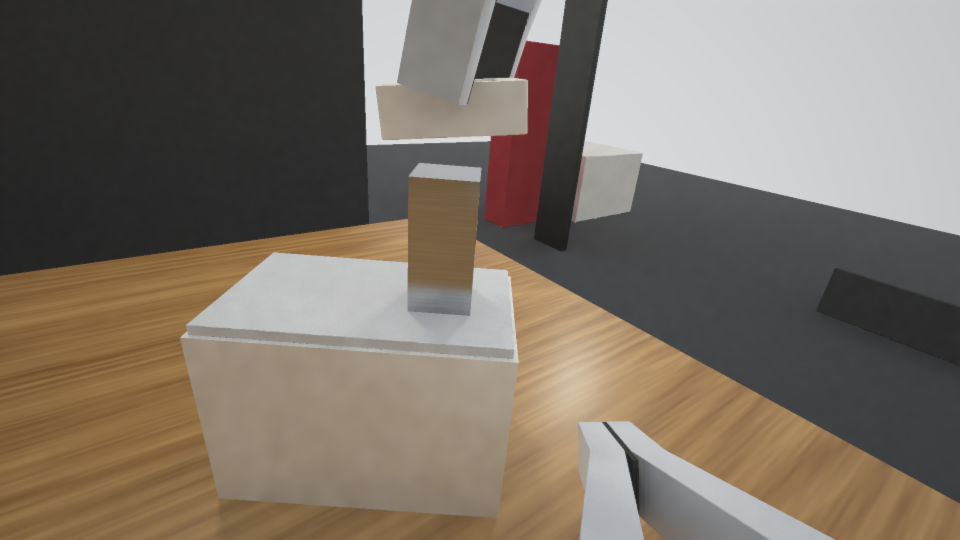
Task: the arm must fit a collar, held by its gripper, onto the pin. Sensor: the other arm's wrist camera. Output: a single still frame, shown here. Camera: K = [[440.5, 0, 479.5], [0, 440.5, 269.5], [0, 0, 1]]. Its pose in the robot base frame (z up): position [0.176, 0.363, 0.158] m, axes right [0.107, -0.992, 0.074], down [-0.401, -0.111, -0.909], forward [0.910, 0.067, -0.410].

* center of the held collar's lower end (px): (455, 128)
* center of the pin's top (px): (447, 171)
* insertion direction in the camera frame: [-0.07, 0.91, 0.41]
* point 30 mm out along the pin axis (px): (451, 75)
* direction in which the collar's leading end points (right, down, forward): [0.03, 0.91, 0.41]
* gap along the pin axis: 14.3 mm
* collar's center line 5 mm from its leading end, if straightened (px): (455, 112)
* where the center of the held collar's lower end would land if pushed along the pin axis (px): (452, 172)
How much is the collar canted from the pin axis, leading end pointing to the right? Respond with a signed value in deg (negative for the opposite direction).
6
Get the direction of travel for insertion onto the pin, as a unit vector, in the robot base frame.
[0.00, 0.00, -1.00]
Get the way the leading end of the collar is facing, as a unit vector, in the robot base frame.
[0.02, -0.11, -0.99]
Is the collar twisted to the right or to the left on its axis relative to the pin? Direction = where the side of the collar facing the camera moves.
right
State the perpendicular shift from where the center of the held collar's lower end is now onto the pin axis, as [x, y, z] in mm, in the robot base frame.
[0.6, 2.0, 0.0]
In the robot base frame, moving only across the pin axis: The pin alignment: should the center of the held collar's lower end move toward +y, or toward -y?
+y
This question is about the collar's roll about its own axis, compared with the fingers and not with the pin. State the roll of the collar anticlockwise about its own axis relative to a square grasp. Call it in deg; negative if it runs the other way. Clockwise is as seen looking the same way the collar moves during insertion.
16
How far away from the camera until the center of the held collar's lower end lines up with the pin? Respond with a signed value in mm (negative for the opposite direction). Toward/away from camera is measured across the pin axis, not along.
0.9
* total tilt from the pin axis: 6°
